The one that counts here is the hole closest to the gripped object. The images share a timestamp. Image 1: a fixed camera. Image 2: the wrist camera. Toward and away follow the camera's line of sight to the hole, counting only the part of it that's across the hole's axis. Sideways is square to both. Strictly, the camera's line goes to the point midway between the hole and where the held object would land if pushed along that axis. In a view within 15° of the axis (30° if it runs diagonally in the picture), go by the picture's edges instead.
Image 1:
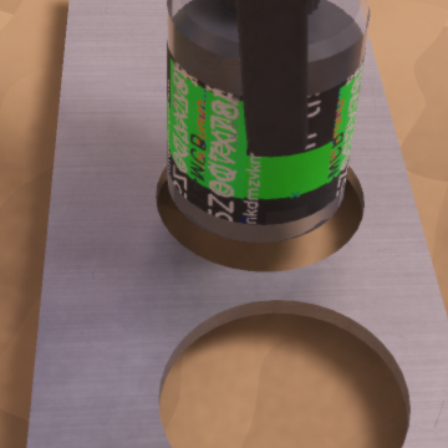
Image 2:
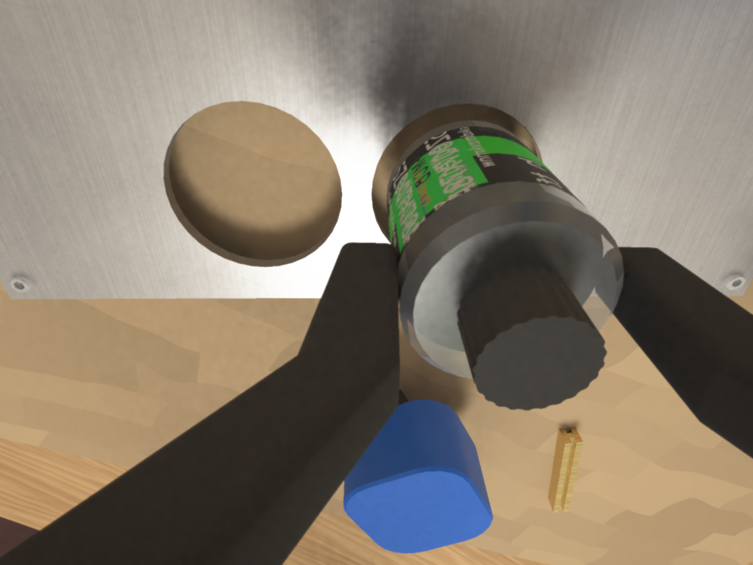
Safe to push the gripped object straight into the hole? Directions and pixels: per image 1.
Yes. It's lined up and straight, so guide it straight in.
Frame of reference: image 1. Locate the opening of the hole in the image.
[260, 194]
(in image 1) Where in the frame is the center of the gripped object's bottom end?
[255, 186]
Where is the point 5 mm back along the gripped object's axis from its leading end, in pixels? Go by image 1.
[257, 168]
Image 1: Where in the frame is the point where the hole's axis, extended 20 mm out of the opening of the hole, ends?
[265, 117]
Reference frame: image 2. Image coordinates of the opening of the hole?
[457, 194]
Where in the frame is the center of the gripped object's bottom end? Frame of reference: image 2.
[459, 193]
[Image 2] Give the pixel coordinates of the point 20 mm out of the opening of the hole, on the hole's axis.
[474, 232]
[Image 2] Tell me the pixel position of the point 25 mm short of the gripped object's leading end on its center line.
[483, 246]
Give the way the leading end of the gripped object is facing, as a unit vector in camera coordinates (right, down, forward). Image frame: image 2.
[-0.03, -0.57, 0.82]
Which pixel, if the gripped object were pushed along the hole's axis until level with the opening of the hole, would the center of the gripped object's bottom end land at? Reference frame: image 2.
[457, 190]
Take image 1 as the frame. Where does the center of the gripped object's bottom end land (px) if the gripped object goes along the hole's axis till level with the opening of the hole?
[255, 194]
